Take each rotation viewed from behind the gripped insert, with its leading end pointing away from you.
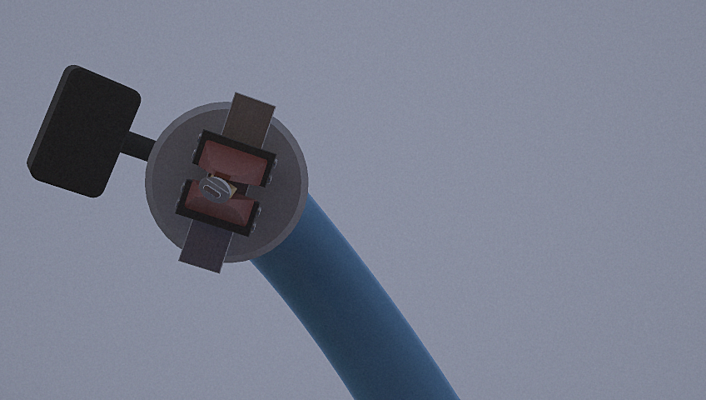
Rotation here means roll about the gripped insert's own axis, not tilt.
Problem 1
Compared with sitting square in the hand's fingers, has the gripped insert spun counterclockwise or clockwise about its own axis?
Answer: Counterclockwise
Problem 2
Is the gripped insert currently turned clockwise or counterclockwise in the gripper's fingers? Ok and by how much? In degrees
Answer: Counterclockwise, 15.9°
